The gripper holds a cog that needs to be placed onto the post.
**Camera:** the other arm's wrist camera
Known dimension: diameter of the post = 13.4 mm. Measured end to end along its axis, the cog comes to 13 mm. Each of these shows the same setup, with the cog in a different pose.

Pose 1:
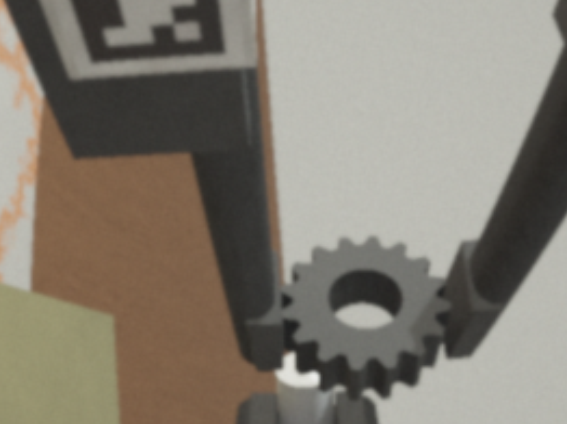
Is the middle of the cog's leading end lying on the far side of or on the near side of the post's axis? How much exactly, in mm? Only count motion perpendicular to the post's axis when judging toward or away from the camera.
far side, 1 mm

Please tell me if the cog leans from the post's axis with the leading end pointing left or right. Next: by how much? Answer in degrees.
left, 1 deg
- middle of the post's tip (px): (305, 368)

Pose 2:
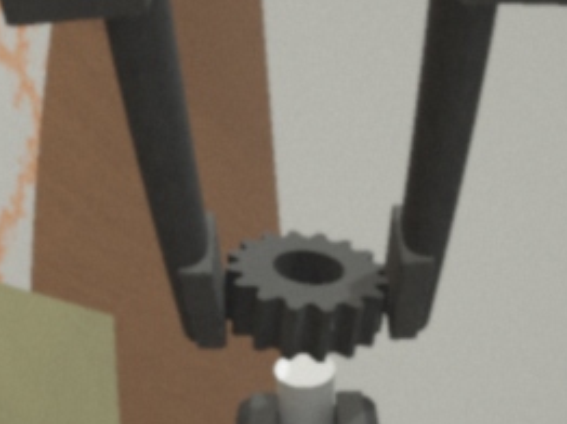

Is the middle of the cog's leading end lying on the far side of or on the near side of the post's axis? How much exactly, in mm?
far side, 4 mm

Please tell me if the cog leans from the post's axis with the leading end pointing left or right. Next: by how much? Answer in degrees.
left, 8 deg
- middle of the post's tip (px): (305, 368)

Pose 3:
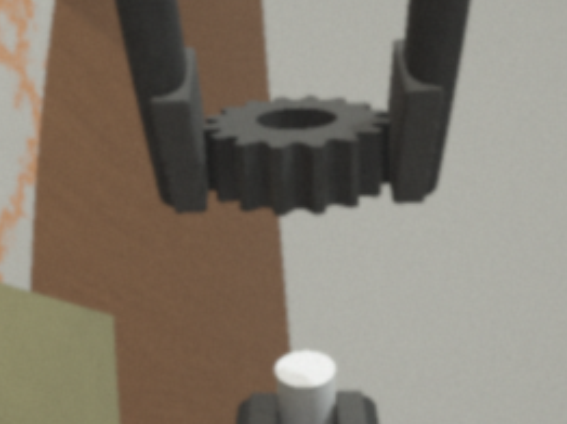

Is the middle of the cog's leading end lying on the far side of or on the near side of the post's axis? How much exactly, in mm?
0 mm

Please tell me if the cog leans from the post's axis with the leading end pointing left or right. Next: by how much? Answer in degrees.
0 deg
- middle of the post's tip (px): (305, 368)

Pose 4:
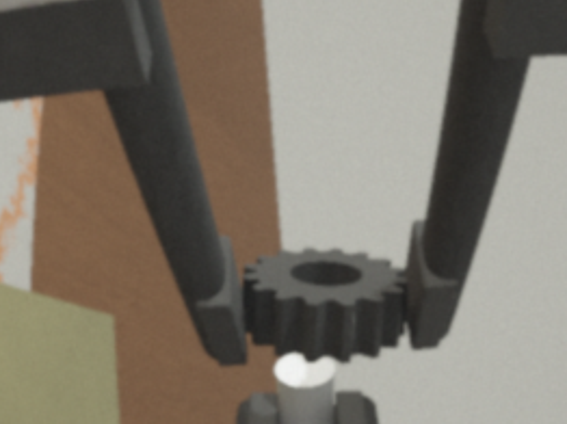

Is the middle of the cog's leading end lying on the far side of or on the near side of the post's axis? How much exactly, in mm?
0 mm

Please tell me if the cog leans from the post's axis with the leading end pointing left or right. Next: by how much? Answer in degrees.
left, 4 deg
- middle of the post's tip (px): (305, 368)

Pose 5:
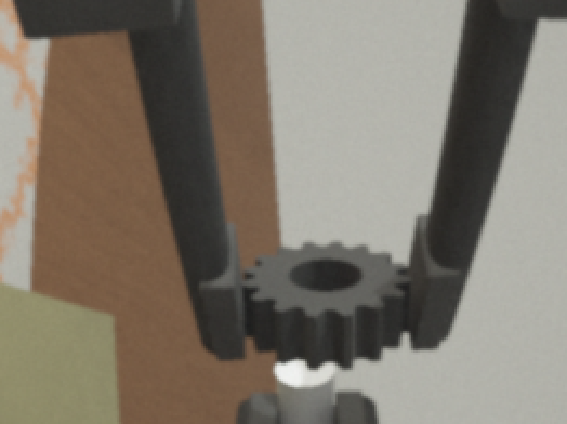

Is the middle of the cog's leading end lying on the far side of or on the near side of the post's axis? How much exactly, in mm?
0 mm

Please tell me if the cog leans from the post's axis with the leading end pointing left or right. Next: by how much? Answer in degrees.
left, 1 deg
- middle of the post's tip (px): (305, 368)

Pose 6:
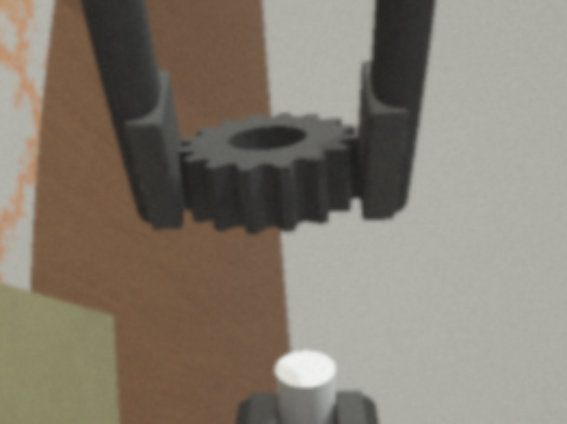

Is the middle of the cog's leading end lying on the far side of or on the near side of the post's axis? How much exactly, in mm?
far side, 3 mm

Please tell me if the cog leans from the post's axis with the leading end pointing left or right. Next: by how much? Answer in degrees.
right, 2 deg
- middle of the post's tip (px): (305, 368)

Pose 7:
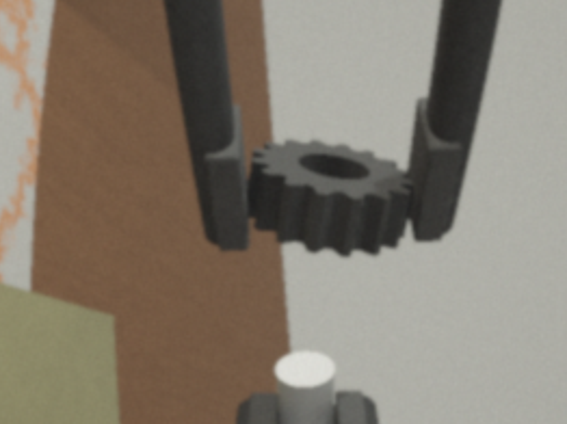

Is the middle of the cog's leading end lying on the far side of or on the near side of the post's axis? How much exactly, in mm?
far side, 11 mm

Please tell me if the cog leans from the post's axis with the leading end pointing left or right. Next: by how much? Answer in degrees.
left, 11 deg
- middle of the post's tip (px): (305, 368)

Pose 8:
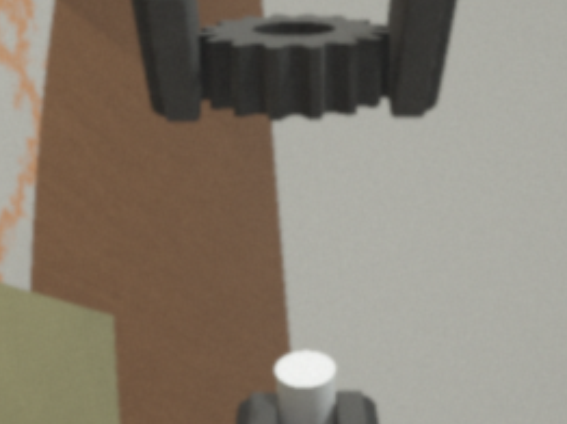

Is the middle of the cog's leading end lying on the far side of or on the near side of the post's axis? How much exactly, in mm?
far side, 2 mm

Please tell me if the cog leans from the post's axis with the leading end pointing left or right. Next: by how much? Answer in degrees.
left, 1 deg
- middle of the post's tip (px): (305, 368)
